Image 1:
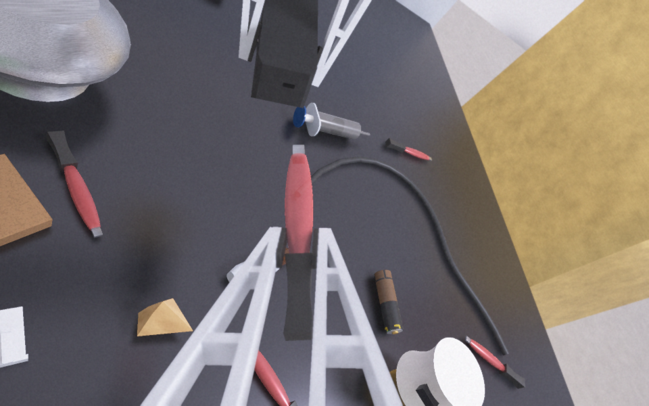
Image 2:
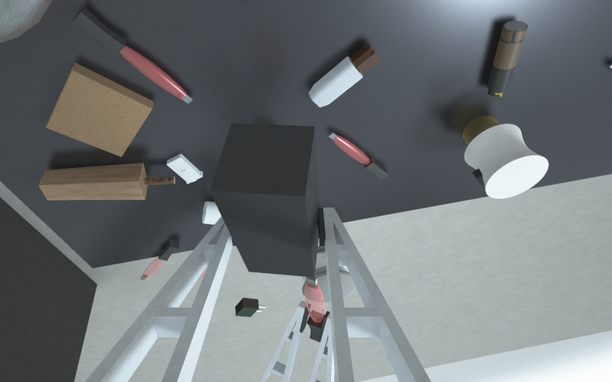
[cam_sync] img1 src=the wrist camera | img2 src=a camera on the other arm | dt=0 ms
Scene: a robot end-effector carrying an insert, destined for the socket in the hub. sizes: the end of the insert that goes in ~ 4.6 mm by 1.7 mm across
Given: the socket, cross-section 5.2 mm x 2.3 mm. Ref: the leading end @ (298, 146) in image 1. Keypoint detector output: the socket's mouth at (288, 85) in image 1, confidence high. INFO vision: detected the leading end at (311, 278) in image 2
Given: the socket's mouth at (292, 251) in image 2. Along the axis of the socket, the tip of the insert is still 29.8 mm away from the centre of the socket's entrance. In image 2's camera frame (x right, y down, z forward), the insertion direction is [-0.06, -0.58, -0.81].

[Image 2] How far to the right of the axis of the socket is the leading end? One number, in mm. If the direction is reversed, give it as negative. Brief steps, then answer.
Leading end at (311, 278), socket at (292, 251)
Gap along the axis ≈ 29.8 mm
Pushed straight in, it lands at (307, 248)
Its miss has a component of 15.4 px to the right
Scale that way ≈ 2.62 px/mm
Offset = 15.4 / 2.62 = 5.9 mm
Final answer: 5.9
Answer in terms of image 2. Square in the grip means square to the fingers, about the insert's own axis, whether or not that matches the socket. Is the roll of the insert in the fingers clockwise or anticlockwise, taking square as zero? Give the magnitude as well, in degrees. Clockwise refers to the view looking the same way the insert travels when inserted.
0°
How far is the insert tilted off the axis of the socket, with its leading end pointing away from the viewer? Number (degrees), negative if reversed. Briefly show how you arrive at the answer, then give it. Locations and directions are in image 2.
Leading end at (311, 278)
50 mm back along its center line: (316, 320)
If it were straight, that would be at (316, 312)
The difference has a component of 8.1 px toward the viewer
At about 1.82 px/mm, that's 8.1 / 1.82 = 4.5 mm
Its rear end leans asin(4.5 / 50) = 5° that way, so its leading end points away from the viewer
Final answer: 5
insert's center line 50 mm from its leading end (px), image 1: (299, 262)
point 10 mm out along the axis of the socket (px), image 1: (287, 103)
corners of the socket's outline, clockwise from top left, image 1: (283, 82), (295, 85), (294, 89), (282, 86)
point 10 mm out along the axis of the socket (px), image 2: (294, 262)
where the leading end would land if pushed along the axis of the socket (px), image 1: (300, 91)
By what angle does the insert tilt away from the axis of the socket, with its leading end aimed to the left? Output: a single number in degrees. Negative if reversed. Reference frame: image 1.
2
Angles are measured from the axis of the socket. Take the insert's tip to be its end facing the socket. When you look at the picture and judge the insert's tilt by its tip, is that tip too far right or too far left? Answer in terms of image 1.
The tip is too far left.
